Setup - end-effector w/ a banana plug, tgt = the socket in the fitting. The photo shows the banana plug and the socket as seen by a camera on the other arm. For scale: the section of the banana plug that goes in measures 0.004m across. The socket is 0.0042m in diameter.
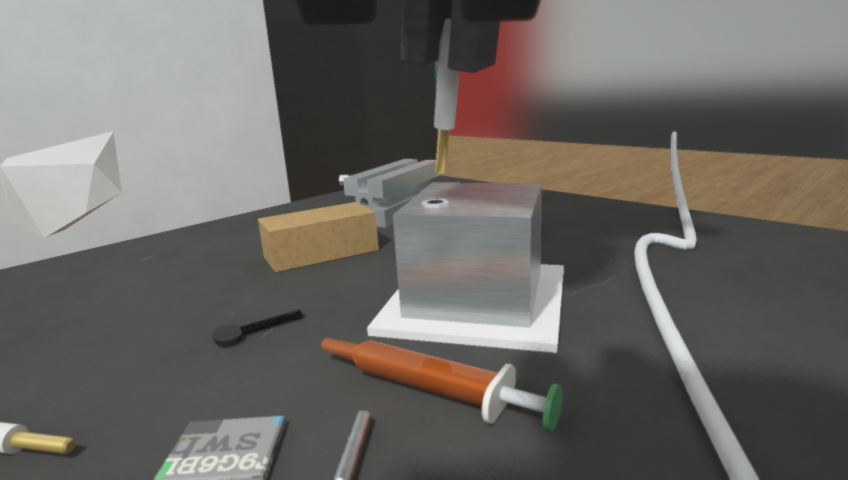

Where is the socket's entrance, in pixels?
[435, 201]

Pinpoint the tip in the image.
[440, 172]

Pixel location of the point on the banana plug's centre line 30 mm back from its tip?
[446, 93]

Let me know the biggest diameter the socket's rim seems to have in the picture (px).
11 px

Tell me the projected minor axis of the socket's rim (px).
3 px

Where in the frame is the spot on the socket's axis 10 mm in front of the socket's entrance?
[433, 175]

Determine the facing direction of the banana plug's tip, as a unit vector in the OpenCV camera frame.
[-0.06, 0.86, 0.50]

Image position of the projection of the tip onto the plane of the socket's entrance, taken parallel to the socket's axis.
[441, 199]

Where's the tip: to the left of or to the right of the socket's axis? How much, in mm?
Right, 3 mm

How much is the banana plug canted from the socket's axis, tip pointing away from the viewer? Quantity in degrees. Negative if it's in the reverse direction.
12

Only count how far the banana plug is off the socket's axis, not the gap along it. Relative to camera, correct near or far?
Near

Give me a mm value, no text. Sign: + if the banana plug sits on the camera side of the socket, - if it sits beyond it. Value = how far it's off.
-4

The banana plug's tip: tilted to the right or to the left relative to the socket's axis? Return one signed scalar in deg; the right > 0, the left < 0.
-7

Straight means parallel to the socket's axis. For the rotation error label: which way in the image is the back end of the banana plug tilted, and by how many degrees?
Right, 7°
